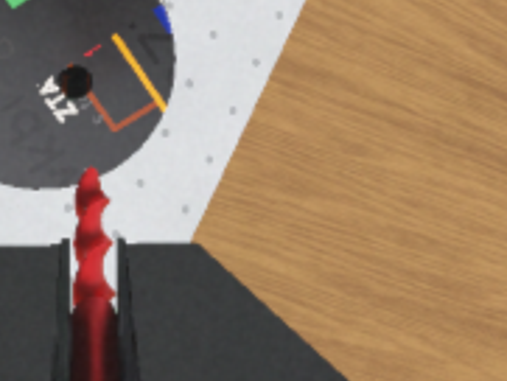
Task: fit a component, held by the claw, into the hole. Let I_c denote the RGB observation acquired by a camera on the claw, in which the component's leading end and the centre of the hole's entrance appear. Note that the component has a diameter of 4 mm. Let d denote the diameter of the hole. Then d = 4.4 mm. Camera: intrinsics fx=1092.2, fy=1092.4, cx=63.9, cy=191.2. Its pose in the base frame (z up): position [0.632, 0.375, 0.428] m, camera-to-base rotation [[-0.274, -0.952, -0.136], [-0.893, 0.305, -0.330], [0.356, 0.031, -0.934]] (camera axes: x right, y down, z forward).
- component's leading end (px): x=92, y=183
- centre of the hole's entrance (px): x=74, y=82
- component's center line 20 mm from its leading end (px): x=93, y=267
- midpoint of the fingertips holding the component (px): x=94, y=312
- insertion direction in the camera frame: [0.02, -0.42, 0.91]
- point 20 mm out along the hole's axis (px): x=73, y=142
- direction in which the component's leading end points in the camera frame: [0.02, -0.41, 0.91]
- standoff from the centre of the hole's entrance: 18.9 mm
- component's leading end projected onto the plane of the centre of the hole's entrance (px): x=91, y=122
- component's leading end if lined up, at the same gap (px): x=73, y=138
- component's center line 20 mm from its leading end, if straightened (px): x=93, y=269

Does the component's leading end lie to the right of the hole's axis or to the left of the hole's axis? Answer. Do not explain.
right

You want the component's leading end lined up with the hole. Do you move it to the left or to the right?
left

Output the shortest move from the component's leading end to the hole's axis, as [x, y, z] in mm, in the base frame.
[5.5, 1.2, 1.1]

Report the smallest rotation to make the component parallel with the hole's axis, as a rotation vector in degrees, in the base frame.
[0, 0, 0]

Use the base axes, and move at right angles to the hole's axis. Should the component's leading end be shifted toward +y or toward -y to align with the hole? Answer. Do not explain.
+y

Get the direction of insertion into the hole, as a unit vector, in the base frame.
[0.27, -0.44, -0.86]

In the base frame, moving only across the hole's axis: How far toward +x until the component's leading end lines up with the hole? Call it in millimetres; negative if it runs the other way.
5.5

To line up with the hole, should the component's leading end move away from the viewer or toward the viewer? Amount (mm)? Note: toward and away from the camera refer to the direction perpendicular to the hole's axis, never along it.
5.4 mm toward

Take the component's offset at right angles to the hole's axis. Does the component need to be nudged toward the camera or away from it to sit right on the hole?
Toward it
